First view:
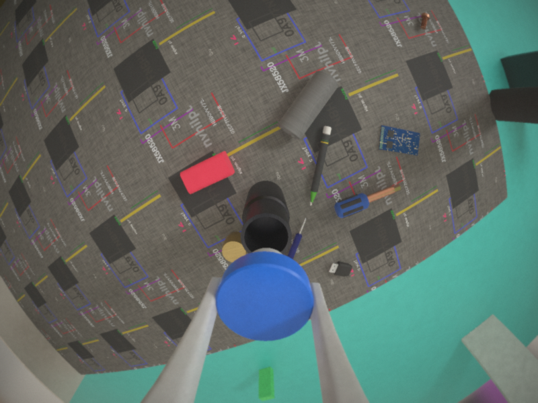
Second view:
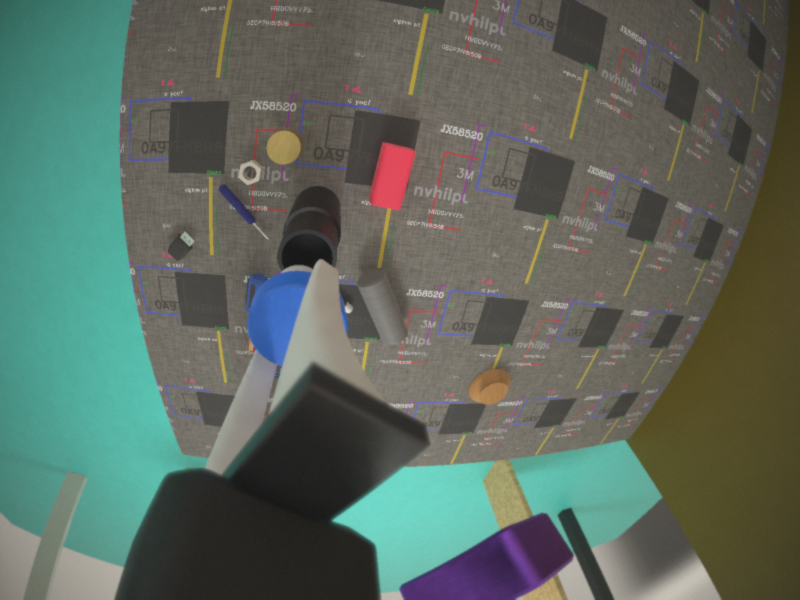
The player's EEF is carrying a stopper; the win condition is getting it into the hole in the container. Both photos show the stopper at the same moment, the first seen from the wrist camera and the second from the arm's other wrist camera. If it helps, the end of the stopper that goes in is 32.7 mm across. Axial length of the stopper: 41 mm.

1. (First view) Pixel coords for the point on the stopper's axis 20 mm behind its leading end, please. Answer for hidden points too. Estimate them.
(265, 284)

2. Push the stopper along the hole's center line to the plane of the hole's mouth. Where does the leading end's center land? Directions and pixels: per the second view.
(305, 256)

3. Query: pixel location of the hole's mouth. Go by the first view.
(266, 237)

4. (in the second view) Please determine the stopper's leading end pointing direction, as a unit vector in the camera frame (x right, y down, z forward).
[-0.22, -0.51, 0.83]

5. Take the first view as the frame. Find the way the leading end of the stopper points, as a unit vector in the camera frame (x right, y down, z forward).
[0.01, -0.22, 0.98]

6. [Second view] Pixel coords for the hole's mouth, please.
(306, 258)

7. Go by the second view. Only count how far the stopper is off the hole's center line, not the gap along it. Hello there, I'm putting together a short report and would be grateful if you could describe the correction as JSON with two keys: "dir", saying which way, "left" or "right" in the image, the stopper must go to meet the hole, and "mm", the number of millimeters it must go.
{"dir": "right", "mm": 1.4}

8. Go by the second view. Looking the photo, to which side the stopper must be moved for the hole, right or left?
Right

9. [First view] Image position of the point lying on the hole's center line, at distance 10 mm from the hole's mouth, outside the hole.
(266, 243)

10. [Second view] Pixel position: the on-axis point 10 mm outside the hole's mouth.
(305, 264)

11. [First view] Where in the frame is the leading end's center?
(266, 267)

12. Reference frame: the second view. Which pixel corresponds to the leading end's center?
(298, 287)

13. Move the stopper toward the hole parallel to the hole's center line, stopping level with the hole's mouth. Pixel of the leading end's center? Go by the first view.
(266, 239)

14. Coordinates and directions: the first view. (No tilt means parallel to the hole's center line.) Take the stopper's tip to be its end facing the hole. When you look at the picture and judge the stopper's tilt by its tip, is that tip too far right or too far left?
The tip is too far right.

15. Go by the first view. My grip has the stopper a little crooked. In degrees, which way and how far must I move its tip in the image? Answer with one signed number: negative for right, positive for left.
2°
